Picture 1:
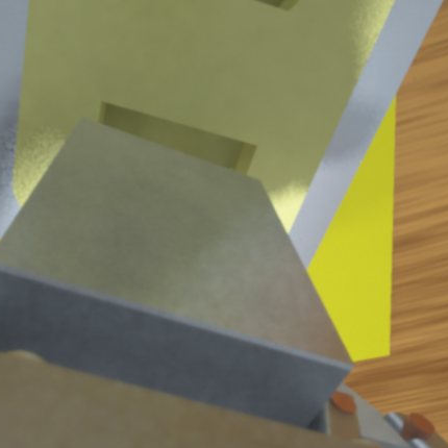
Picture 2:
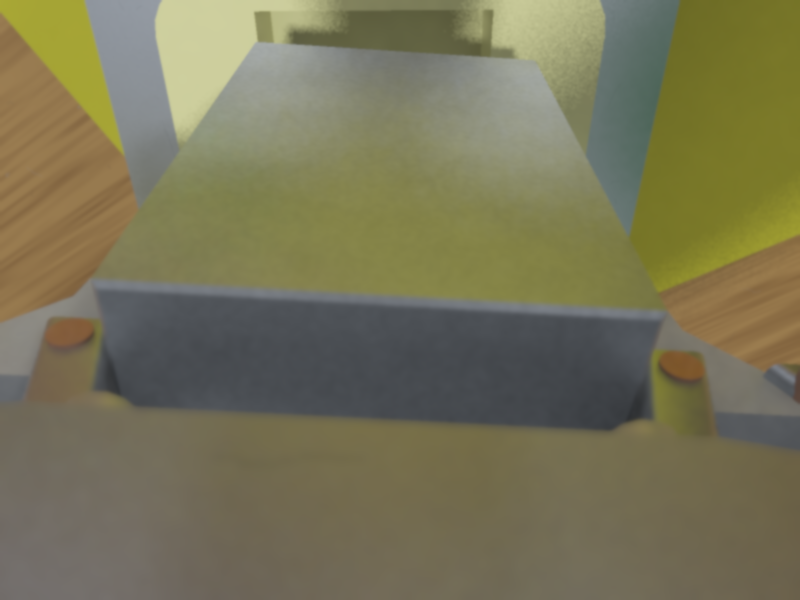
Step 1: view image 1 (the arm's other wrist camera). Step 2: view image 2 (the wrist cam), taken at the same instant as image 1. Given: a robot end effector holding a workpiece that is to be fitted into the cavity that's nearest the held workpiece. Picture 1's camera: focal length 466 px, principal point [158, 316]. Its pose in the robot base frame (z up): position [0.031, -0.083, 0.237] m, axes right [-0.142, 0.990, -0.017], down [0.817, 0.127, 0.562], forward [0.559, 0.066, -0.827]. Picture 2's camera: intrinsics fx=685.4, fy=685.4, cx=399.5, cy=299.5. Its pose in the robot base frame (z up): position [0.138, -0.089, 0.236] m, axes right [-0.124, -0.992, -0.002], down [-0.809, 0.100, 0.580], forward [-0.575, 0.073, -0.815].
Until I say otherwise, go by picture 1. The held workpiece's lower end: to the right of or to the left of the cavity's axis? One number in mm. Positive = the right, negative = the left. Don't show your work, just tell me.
-3.8
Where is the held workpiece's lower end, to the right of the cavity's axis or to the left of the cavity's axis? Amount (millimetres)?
3.8 mm left
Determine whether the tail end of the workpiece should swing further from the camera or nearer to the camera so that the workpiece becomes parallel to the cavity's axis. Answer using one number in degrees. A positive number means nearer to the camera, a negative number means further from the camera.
0.7
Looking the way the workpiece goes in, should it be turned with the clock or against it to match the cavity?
Against it
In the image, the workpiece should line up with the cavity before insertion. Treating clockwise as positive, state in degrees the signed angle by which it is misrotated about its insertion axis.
+3.9°
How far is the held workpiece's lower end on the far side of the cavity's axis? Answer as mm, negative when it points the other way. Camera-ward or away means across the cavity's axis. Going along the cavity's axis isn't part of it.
-0.6
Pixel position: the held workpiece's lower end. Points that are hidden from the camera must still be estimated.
[152, 211]
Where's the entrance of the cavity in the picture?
[165, 181]
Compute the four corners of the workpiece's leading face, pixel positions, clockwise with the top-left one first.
[83, 119], [257, 180], [207, 285], [55, 239]
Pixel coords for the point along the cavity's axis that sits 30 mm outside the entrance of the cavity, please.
[165, 213]
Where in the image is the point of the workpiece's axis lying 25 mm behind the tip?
[150, 249]
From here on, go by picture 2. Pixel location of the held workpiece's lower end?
[390, 147]
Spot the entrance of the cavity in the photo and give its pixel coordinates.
[376, 98]
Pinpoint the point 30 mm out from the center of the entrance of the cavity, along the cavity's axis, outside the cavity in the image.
[371, 147]
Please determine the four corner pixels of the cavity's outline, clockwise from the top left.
[253, 11], [493, 9], [482, 173], [274, 174]
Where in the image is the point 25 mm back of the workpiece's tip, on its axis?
[387, 203]
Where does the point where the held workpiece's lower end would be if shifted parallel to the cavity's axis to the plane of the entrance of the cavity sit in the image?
[392, 96]
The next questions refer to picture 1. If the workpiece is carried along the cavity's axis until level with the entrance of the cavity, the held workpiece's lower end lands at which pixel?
[154, 179]
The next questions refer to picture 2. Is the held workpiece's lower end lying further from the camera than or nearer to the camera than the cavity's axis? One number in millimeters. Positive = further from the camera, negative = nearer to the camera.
-0.6
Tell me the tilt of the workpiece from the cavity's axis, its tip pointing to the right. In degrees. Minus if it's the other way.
0.6
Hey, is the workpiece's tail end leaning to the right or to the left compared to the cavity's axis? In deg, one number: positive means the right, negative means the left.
-0.6
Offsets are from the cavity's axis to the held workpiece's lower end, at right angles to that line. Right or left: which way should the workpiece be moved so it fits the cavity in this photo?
left
